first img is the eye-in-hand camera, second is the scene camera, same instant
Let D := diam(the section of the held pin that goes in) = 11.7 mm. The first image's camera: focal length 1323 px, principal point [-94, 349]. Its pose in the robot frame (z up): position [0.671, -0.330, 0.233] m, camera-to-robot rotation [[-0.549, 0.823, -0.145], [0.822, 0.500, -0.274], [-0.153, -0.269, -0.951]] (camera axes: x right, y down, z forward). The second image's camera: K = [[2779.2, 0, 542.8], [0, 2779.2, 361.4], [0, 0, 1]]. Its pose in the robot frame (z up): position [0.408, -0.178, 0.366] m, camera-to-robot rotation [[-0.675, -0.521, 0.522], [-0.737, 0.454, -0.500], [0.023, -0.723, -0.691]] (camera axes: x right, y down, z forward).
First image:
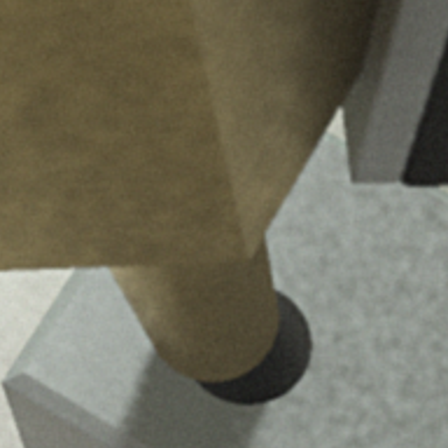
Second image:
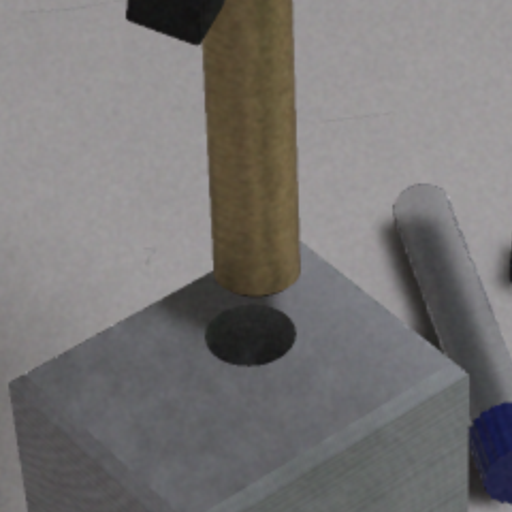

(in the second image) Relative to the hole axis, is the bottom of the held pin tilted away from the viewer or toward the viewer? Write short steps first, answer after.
If it were straight, the held pin would be seen about 48° from end-on
It's seen about 57° from end-on
Its tail end leans 57 - 48 = 9° away from the viewer, so its bottom points toward the viewer
Answer: toward
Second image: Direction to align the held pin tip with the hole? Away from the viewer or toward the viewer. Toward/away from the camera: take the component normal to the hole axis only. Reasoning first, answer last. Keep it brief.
The second image: bottom at [257, 277], hole at [250, 335]
The first image: bottom at [213, 321], hole at [246, 343]
Let g be the gap along the axis, d the offset away from the second image's camera, and s the offset to the right in the second image
s ≈ 1.4 mm
In the second image it looks 7.7 mm out along the axis: 0.73 g + 0.68 d = 7.7
In the first image it looks 1.0 mm out along the axis: 0.29 g - 0.64 d + 0.72 s = 1.0
Solving: g = 7.4 mm, d = 3.4 mm
Answer: toward
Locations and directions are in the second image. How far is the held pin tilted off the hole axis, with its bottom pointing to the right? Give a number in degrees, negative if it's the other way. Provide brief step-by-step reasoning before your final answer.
Bottom at [257, 277]
30 mm back along its center line: [249, 81]
If it were straight, that would be at [246, 102]
The difference has a component of 4.8 px to the right
At about 7.86 px/mm, that's 4.8 / 7.86 = 0.6 mm
Its tail end leans asin(0.6 / 30) = 1° that way, so its bottom points to the left
Answer: -1
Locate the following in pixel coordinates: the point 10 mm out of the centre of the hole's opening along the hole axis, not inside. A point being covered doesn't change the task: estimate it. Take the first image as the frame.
[256, 312]
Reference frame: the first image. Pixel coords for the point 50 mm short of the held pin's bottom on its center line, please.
[134, 104]
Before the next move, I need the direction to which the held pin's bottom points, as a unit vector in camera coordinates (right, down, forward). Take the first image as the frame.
[0.30, 0.22, 0.93]
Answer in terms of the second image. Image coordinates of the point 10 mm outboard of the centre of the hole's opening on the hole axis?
[246, 280]
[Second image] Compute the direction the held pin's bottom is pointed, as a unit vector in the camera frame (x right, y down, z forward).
[-0.02, 0.82, 0.57]
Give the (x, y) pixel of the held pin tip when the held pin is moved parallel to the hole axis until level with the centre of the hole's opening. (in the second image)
[259, 317]
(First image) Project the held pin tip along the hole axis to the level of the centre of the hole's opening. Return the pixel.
[207, 343]
